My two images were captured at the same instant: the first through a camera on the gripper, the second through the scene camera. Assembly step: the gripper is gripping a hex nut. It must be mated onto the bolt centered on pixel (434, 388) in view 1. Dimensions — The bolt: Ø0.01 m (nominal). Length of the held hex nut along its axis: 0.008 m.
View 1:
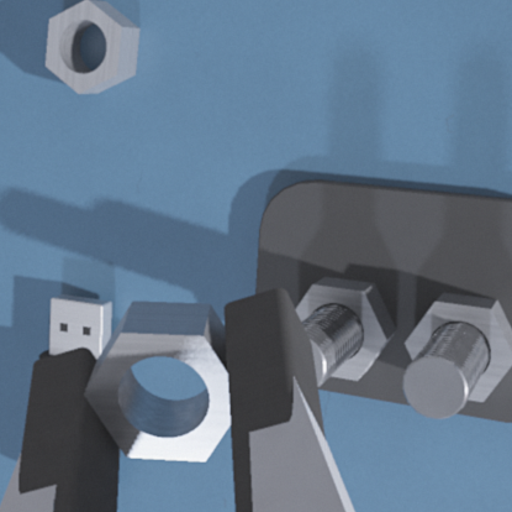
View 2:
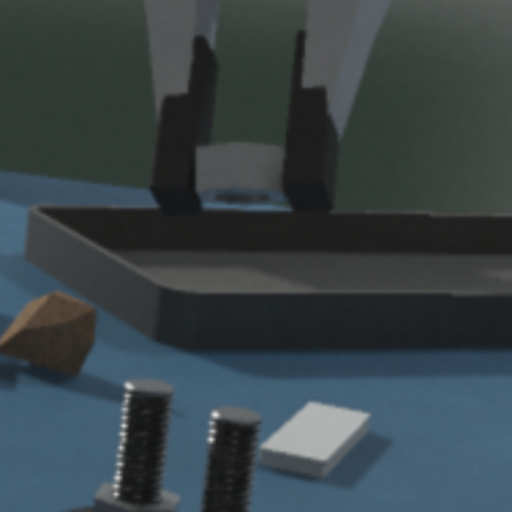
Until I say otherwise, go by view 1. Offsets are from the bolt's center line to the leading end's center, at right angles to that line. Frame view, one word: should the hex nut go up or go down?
down
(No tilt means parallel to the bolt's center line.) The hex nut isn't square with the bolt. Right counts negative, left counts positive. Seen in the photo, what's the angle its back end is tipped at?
-16°
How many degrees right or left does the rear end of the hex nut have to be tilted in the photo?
16° left.
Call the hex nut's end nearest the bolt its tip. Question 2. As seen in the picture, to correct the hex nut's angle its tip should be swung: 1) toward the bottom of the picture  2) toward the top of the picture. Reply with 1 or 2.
1
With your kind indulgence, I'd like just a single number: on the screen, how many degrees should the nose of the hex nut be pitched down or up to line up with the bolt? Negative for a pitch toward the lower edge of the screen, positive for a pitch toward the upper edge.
-14°
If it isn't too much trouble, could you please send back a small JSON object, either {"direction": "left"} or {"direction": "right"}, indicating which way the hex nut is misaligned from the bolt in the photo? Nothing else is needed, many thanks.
{"direction": "left"}
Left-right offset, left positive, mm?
24 mm
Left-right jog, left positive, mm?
-24 mm
